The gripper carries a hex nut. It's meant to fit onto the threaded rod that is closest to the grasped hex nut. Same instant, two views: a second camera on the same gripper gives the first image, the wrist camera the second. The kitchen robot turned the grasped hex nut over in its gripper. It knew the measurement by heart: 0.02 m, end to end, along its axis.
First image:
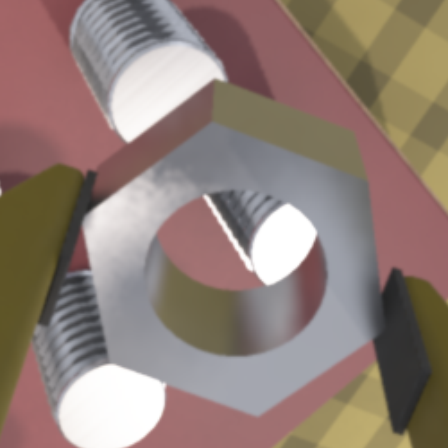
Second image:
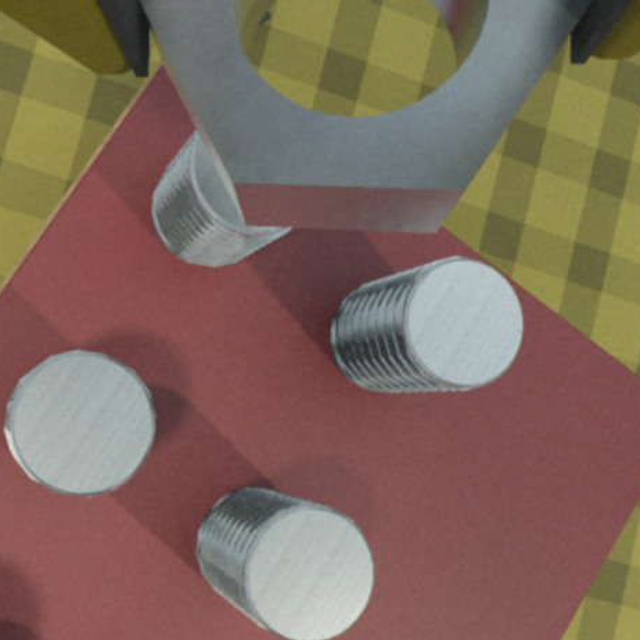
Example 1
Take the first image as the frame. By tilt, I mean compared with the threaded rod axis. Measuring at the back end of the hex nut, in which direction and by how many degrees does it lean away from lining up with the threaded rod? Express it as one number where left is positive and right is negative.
+18°
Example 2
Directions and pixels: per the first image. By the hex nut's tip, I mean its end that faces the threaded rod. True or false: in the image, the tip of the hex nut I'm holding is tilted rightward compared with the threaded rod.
True
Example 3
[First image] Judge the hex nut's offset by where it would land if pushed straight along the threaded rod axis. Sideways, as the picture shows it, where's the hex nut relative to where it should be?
Too far left
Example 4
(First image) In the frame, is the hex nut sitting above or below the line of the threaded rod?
Above
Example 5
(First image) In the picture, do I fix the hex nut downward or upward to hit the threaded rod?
Fix it downward in the picture.
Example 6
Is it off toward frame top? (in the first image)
Yes
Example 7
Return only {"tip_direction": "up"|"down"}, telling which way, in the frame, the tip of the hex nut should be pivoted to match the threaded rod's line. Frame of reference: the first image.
{"tip_direction": "up"}
